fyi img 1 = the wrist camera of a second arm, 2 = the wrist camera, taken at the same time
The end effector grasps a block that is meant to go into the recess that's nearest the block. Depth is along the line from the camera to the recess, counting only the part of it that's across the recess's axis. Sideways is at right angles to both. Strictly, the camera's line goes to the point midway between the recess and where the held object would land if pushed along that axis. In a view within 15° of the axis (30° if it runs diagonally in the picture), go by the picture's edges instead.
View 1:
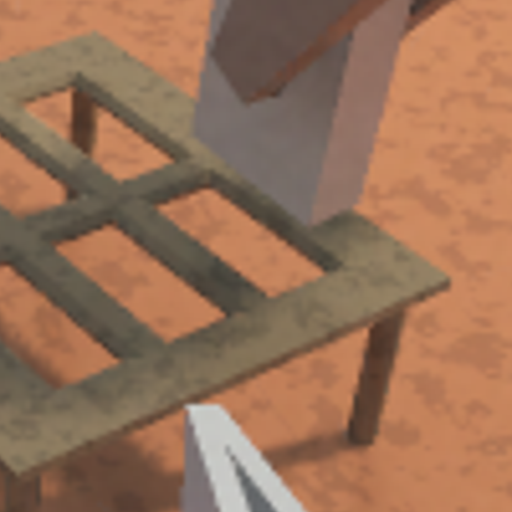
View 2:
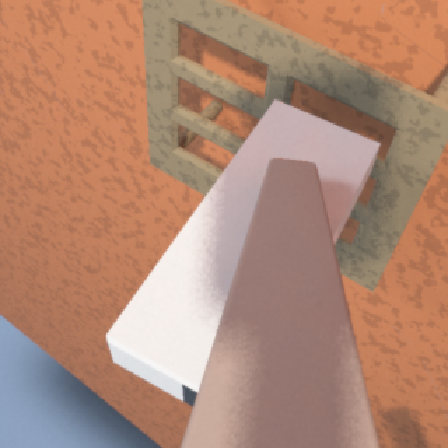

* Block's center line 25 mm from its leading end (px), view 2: (277, 211)
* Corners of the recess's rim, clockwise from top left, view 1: (151, 198), (211, 176), (333, 265), (273, 291)
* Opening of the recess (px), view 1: (240, 231)
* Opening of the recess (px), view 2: (337, 123)
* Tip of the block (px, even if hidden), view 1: (272, 172)
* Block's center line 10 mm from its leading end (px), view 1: (284, 118)
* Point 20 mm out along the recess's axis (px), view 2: (299, 174)
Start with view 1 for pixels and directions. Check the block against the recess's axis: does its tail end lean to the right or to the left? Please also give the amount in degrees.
2° right
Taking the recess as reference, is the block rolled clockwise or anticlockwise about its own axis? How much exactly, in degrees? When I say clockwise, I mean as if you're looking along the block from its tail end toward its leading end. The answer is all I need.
1° anticlockwise
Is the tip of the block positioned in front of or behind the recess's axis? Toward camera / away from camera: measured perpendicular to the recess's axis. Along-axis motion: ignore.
Behind
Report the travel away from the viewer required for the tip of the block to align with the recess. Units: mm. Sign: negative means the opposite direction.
-3.2
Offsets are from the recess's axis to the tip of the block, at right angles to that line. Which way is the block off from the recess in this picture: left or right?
right
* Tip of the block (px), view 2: (324, 134)
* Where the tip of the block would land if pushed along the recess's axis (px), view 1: (264, 223)
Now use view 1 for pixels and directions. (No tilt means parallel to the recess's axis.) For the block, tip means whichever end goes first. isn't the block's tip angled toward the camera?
no
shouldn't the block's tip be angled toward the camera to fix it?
yes
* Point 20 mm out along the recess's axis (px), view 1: (259, 119)
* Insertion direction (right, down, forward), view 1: [-0.05, 0.76, 0.65]
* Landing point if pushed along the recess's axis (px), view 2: (341, 111)
